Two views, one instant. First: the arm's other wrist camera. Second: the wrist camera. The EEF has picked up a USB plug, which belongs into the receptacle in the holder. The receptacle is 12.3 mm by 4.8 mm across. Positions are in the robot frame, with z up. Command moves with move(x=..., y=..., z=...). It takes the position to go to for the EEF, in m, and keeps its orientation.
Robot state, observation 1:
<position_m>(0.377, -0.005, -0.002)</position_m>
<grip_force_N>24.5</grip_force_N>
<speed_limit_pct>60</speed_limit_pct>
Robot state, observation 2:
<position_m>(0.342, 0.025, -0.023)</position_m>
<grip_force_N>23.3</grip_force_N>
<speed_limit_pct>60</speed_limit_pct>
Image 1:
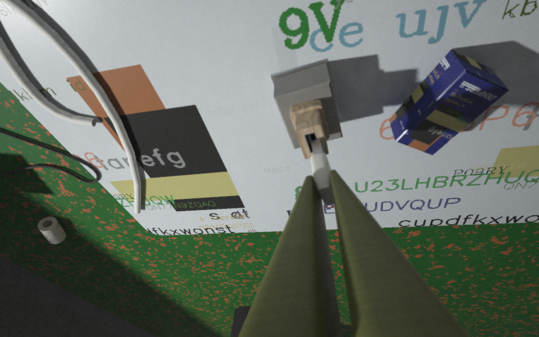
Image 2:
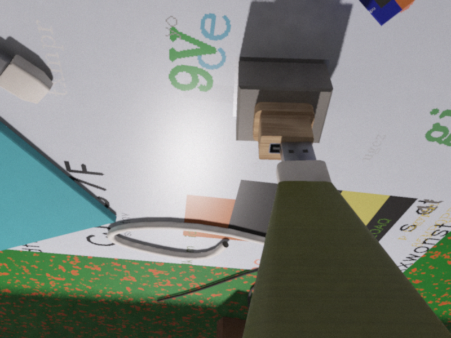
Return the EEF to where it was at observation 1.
move(x=0.377, y=-0.005, z=-0.002)
